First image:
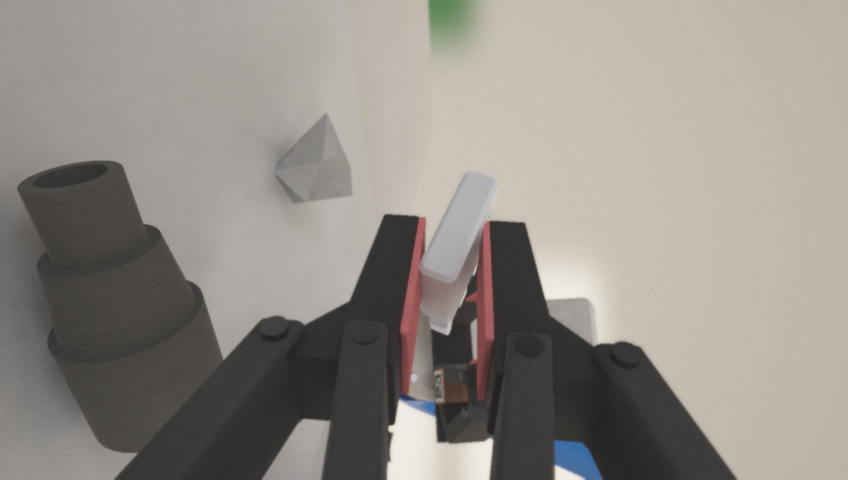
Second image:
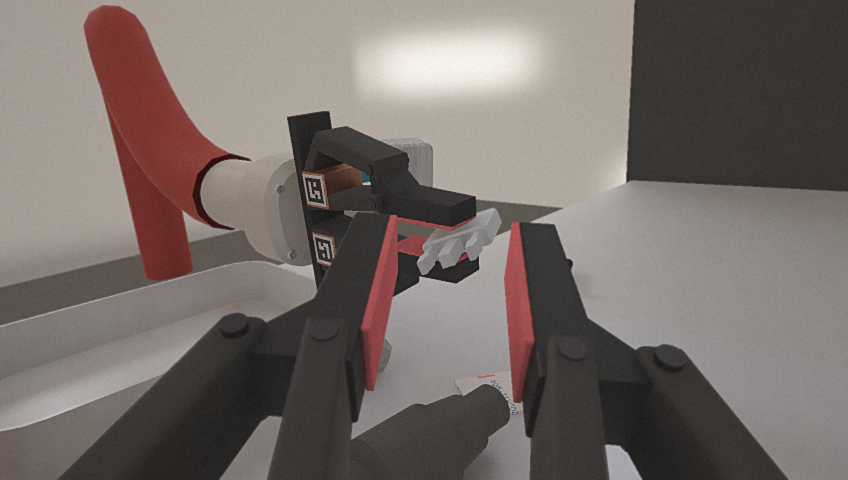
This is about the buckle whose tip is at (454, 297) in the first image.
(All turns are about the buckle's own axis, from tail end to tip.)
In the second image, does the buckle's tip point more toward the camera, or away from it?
toward
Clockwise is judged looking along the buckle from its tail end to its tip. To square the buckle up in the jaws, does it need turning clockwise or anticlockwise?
anticlockwise
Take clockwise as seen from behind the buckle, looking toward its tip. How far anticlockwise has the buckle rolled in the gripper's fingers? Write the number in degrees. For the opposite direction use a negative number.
-19
